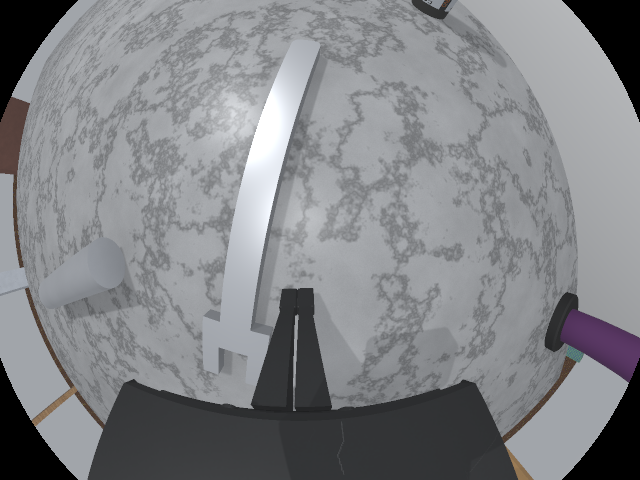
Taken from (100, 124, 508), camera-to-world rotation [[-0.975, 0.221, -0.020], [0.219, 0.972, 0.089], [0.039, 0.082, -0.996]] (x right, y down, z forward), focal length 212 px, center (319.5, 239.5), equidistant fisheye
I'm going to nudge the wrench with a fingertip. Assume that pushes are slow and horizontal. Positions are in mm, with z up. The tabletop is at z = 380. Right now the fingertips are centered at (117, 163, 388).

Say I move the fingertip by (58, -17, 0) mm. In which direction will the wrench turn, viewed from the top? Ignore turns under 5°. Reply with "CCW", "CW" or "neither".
CW
